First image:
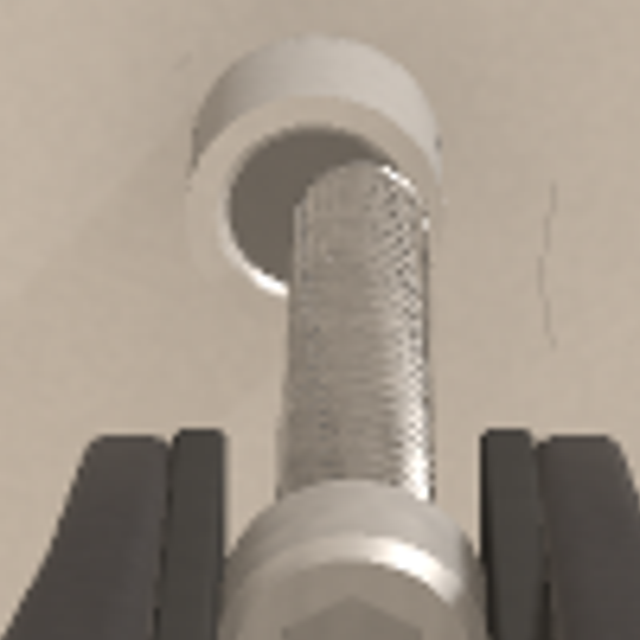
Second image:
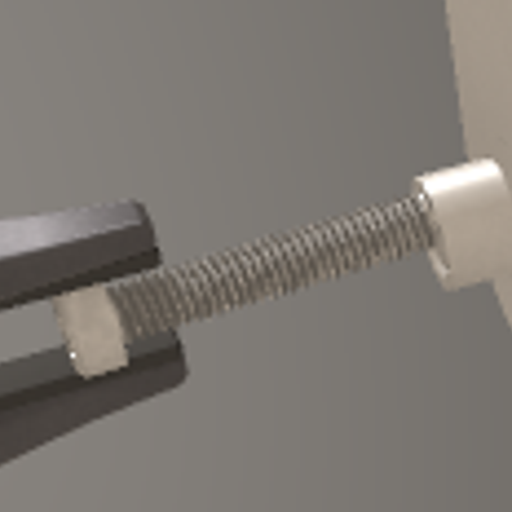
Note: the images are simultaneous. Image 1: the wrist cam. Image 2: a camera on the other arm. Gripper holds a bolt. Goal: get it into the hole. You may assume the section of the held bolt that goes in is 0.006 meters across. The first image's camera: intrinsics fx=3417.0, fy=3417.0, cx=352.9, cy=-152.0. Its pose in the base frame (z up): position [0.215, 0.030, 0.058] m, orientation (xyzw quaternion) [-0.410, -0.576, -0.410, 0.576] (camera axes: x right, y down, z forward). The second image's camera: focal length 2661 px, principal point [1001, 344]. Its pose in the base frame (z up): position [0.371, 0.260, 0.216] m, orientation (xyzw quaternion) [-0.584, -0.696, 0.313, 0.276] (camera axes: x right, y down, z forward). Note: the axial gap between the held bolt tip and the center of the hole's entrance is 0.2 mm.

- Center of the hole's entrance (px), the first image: [314, 216]
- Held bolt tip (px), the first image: [361, 222]
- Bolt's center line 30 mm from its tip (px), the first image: [353, 591]
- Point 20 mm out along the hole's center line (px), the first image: [308, 429]
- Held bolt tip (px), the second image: [427, 219]
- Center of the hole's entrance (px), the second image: [432, 234]
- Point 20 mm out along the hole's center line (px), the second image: [225, 292]
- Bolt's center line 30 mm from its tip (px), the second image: [114, 315]
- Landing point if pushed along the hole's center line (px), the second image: [430, 218]
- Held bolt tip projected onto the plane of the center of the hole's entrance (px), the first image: [361, 220]
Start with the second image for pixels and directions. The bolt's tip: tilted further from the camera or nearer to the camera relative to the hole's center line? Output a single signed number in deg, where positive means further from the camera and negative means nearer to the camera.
+1
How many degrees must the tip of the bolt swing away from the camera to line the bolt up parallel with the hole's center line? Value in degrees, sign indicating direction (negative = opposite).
-1
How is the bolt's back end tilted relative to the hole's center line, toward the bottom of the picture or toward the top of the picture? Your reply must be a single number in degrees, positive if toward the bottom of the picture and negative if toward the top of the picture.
+2
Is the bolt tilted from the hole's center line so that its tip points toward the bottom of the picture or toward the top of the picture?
Up
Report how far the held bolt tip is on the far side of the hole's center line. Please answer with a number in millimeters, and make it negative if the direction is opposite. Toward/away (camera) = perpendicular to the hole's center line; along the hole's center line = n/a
-1.4
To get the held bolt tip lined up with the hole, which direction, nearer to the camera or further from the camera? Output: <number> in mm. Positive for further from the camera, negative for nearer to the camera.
+1.4
